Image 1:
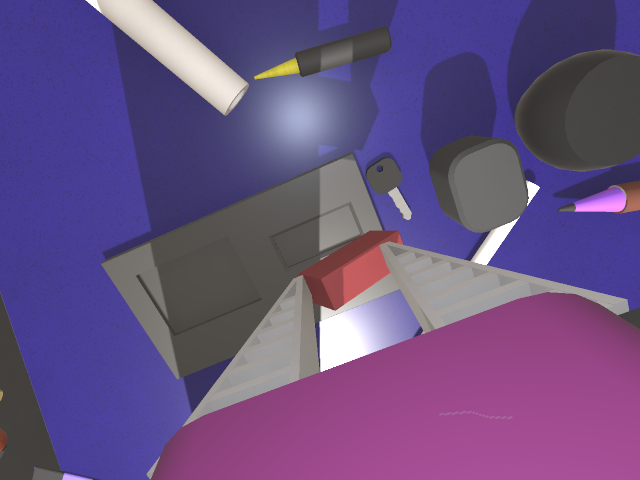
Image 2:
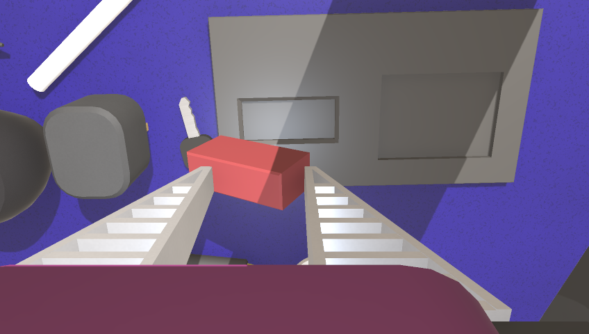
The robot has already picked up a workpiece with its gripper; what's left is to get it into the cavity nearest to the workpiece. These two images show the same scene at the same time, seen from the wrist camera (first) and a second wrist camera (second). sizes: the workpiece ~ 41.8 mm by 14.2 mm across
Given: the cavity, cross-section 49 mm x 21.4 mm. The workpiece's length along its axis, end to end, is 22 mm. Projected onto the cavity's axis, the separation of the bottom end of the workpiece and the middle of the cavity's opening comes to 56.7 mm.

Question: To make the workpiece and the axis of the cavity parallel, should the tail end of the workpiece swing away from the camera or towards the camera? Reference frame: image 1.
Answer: Away

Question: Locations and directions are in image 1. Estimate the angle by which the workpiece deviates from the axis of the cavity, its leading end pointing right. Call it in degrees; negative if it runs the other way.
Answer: -28

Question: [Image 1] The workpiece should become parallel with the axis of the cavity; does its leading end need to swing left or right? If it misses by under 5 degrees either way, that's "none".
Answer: Right

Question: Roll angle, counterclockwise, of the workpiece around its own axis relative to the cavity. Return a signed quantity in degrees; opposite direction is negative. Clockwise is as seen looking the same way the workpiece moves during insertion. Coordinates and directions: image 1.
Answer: -1

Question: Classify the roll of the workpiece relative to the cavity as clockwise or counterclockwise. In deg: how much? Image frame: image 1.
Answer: Clockwise, 1 degree

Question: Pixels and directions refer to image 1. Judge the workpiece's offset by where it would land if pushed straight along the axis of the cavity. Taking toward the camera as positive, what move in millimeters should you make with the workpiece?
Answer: -3.1 mm

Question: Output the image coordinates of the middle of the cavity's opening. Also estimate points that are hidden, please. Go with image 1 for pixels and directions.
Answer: (317, 238)

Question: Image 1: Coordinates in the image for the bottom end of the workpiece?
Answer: (340, 264)

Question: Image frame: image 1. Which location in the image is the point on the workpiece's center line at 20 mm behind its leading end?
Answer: (366, 268)

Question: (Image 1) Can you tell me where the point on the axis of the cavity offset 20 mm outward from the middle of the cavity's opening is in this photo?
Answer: (319, 248)

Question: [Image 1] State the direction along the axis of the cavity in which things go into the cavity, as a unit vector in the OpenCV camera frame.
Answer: [-0.05, -0.30, 0.95]

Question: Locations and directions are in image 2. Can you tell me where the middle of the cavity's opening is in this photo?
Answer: (288, 121)

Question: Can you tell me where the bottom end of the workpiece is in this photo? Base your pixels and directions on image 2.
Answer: (264, 159)

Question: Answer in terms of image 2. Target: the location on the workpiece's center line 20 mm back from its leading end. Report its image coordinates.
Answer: (234, 178)

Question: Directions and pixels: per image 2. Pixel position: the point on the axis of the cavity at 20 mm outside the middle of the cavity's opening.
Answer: (288, 131)

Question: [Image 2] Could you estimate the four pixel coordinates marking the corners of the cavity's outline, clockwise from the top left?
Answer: (240, 102), (335, 99), (335, 139), (243, 141)

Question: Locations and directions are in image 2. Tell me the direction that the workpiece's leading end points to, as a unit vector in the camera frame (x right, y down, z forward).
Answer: [0.49, -0.37, 0.79]

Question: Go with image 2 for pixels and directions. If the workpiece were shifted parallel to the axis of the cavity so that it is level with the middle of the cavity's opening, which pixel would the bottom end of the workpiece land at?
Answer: (271, 123)

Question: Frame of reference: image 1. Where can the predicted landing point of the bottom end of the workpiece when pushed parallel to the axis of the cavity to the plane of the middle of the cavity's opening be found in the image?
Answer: (331, 230)
